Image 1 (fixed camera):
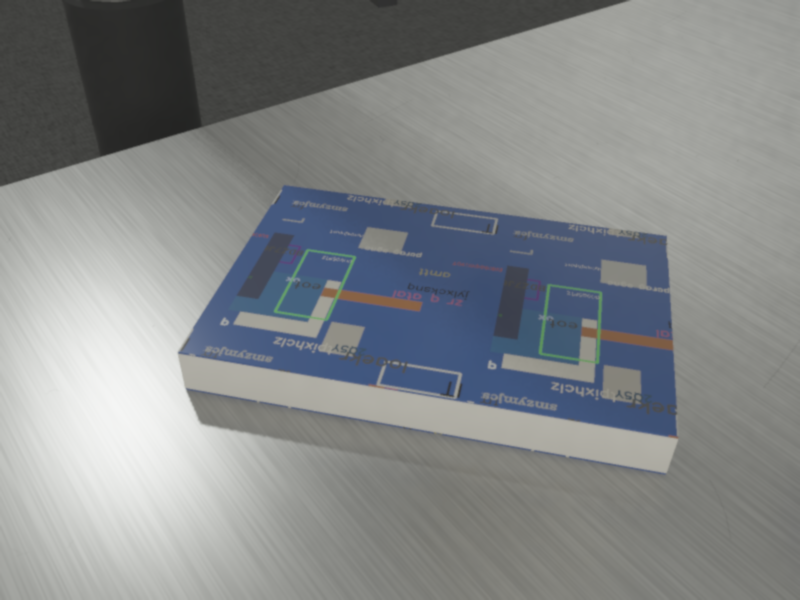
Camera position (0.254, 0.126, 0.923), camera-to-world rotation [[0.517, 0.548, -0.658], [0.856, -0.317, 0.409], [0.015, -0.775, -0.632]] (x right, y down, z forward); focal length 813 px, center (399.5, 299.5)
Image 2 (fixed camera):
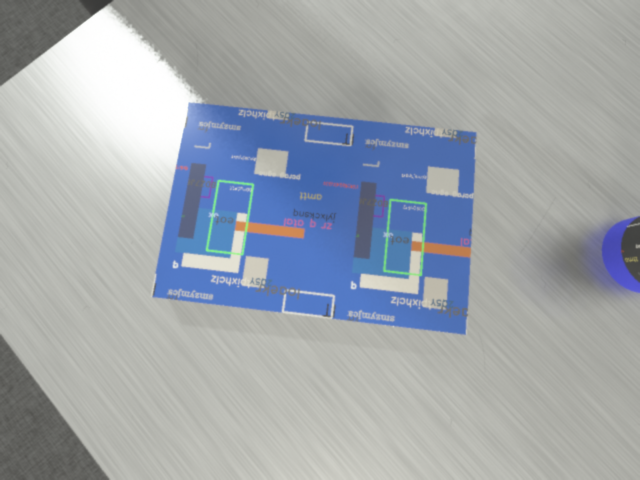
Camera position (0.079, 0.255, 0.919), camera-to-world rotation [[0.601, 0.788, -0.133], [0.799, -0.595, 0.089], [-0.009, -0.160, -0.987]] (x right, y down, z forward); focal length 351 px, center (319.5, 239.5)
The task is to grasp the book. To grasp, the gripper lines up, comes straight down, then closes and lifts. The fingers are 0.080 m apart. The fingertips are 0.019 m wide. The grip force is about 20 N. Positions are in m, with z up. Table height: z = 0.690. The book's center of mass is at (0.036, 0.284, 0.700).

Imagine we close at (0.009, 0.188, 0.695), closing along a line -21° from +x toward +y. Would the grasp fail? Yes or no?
Yes
